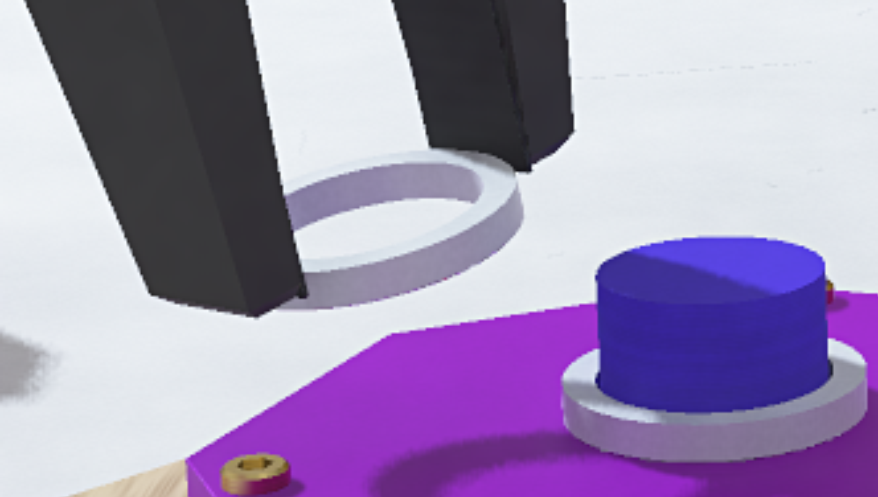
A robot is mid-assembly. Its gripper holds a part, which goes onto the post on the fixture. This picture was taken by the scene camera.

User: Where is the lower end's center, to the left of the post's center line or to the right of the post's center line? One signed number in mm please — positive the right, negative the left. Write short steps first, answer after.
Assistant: Lower end at [372, 246], post at [711, 269]
Gap along the axis ≈ 2.8 mm
Pushed straight on, it lands at [374, 272]
Its miss has a component of 336.3 px to the left
Scale that way ≈ 9.68 px/mm
Offset = 336.3 / 9.68 = 34.7 mm
=> -34.7
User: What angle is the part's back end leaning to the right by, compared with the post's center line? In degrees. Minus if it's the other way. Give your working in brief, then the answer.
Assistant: Lower end at [372, 246]
10 mm back along its center line: [351, 158]
If it were straight, that would be at [367, 154]
The difference has a component of 15.1 px to the left
At about 9.86 px/mm, that's 15.1 / 9.86 = 1.5 mm
Its back end leans asin(1.5 / 10) = 9° that way, so its lower end points to the right
=> -9
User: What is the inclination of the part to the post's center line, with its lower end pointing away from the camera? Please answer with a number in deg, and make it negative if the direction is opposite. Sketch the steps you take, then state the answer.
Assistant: Lower end at [372, 246]
10 mm back along its center line: [351, 158]
If it were straight, that would be at [367, 154]
The difference has a component of 2.0 px nearer to the camera
At about 2.55 px/mm, that's 2.0 / 2.55 = 0.8 mm
Its back end leans asin(0.8 / 10) = 5° that way, so its lower end points further from the camera
=> 5
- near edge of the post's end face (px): [718, 303]
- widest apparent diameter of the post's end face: 229 px
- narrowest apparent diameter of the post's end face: 68 px
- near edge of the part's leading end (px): [370, 303]
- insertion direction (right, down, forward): [0.01, 0.97, 0.24]
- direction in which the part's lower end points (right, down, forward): [0.15, 0.93, 0.34]
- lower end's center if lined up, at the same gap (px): [710, 243]
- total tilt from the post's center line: 10°
